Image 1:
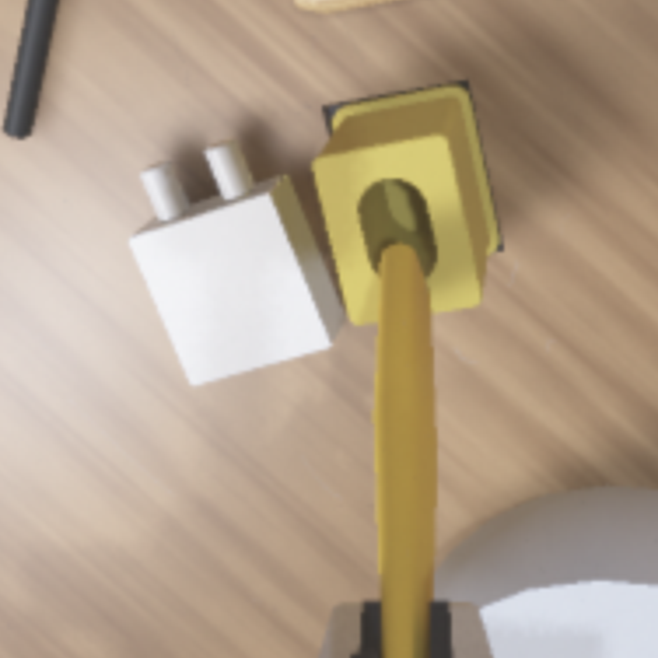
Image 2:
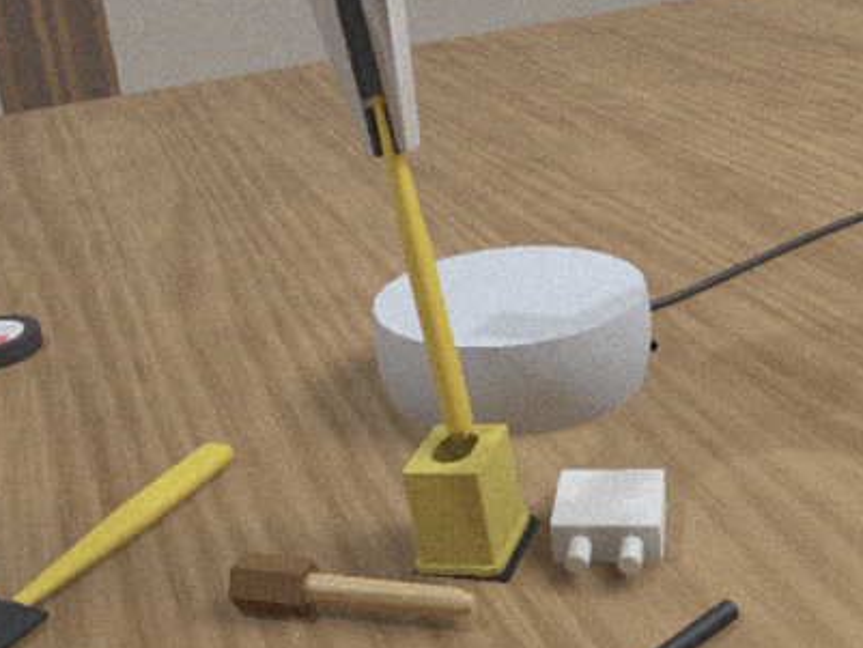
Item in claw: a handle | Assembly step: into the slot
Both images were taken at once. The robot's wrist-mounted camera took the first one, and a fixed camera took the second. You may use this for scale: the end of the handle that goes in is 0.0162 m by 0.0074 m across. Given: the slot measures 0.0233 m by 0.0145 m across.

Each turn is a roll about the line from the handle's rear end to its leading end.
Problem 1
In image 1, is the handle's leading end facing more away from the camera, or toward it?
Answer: Away
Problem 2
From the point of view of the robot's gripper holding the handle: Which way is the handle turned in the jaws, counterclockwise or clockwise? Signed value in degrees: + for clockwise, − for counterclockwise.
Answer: -17
